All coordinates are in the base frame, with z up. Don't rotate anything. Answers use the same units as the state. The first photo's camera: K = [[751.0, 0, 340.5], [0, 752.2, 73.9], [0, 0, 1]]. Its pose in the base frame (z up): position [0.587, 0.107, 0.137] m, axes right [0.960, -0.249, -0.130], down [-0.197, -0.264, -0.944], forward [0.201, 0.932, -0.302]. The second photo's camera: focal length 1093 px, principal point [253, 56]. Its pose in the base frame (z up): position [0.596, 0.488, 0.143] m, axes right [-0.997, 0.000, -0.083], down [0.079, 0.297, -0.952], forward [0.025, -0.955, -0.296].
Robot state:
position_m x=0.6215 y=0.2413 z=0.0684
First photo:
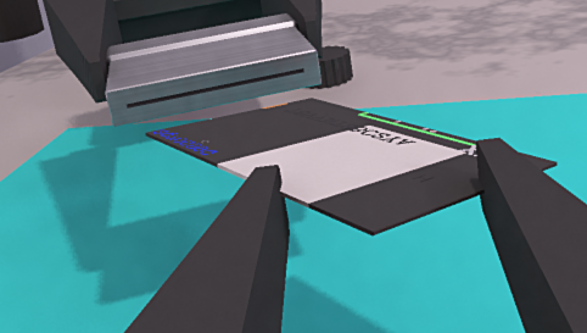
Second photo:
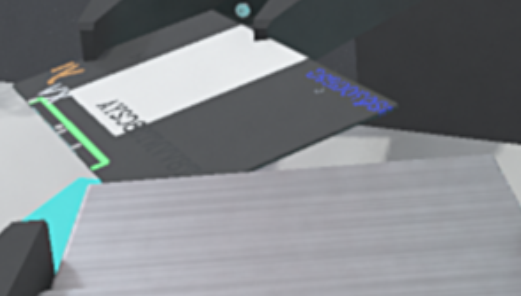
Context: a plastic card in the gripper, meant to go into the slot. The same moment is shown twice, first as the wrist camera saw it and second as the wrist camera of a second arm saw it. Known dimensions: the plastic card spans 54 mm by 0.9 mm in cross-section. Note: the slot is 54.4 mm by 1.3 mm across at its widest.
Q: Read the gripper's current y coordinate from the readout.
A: 0.2413

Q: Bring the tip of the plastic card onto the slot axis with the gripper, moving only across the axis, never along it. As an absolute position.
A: x=0.6190 y=0.2413 z=0.0703
